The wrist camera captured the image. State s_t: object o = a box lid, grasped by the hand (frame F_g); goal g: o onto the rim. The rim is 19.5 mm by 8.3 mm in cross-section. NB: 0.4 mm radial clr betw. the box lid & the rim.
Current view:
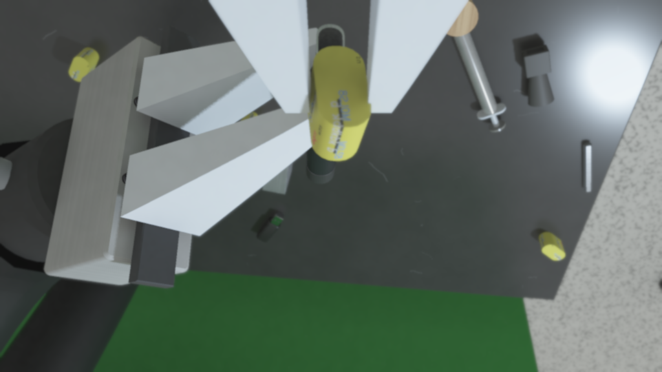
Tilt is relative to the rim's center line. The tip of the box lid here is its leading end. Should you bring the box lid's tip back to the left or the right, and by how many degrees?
The right, 4°
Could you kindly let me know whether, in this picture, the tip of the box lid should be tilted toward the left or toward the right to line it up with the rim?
The tip should be tilted toward the right.
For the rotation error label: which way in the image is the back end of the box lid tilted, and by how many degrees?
Right, 4°
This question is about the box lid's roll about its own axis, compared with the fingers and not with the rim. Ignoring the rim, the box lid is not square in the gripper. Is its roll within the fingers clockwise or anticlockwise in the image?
Anticlockwise
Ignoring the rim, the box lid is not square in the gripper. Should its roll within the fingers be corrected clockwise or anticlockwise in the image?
Clockwise
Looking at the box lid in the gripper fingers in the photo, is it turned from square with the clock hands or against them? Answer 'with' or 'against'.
against
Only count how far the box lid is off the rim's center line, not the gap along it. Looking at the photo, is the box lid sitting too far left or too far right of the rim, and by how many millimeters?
Too far right, 2.7 mm
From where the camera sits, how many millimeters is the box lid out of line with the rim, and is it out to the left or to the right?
2.7 mm, to the right
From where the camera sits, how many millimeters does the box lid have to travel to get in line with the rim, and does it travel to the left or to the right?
2.7 mm, to the left
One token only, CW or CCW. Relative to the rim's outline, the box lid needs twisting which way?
CW
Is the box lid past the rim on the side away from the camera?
No
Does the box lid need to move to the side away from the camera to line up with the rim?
Yes
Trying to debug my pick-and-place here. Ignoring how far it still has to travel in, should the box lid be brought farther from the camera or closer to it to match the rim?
Farther
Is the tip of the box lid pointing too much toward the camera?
Yes
